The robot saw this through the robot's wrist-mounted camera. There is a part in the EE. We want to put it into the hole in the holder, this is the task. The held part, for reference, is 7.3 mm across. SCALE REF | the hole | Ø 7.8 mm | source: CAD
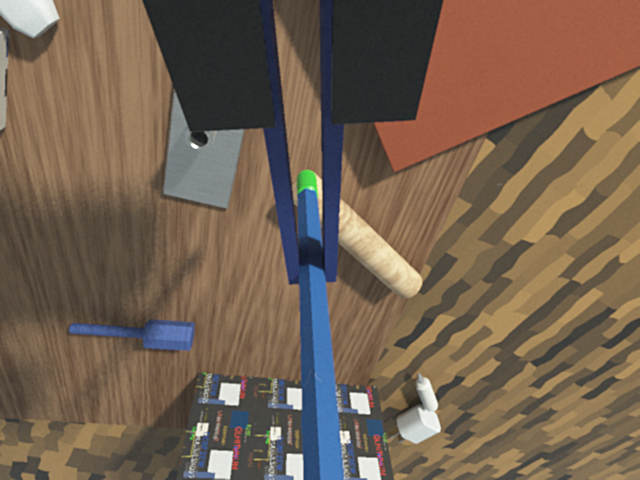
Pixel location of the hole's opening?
(198, 138)

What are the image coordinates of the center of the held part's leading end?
(306, 177)

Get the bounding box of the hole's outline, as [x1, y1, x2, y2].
[189, 130, 208, 147]

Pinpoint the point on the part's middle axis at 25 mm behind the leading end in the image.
(308, 216)

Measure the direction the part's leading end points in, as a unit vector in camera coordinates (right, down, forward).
[-0.05, -0.60, 0.80]

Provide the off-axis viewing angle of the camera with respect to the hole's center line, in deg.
26

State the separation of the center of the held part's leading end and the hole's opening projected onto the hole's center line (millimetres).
34

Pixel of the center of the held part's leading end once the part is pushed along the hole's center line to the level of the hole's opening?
(304, 139)

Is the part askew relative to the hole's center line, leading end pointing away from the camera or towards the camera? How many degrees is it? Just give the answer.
0°

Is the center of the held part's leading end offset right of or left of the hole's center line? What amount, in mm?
43 mm right

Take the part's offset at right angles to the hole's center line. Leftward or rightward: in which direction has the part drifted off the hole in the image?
Rightward
